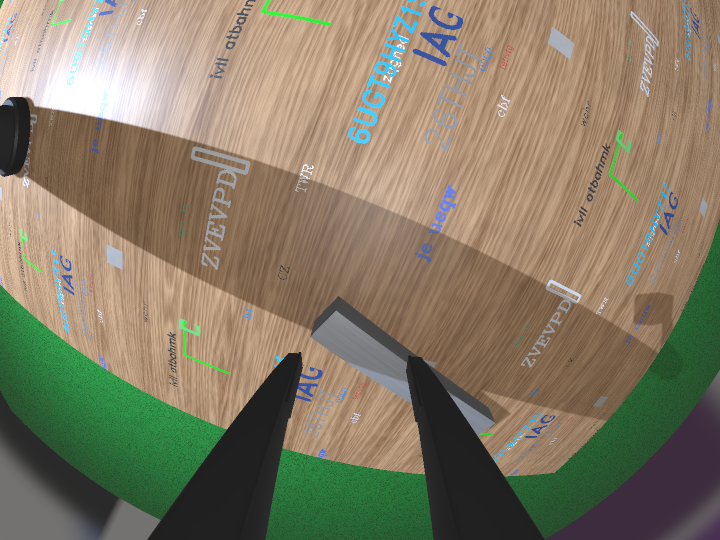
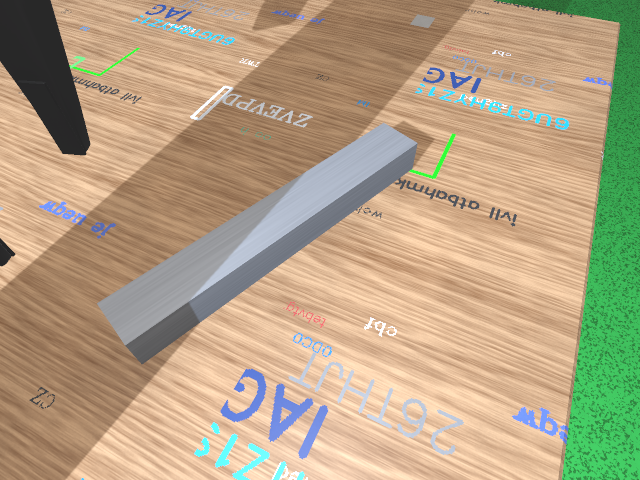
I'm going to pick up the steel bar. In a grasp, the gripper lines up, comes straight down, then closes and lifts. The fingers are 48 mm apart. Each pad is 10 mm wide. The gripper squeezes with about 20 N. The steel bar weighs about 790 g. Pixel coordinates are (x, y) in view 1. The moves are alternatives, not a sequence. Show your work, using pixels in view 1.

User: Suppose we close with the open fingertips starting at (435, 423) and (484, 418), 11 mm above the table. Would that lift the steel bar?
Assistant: Way in: a finger hits the steel bar at (485, 429).
Answer: No

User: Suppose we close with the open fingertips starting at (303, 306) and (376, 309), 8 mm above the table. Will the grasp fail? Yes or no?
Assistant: Way in: clear.
The fingers overlap it by 12 mm from their tips.
They meet a corner or a slope.
That's too steep for friction to hold.
Answer: Yes
